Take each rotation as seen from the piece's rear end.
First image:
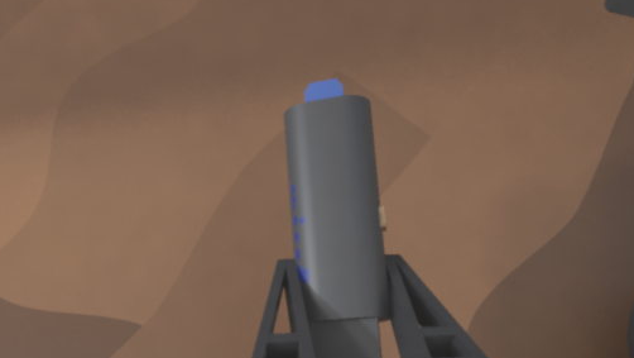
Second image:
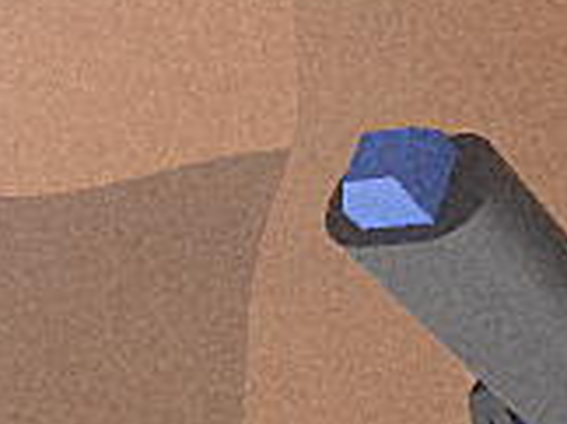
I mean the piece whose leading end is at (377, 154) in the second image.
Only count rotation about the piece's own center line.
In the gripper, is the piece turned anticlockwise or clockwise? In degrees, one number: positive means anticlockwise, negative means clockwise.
17
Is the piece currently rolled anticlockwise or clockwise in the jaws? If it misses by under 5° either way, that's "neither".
anticlockwise
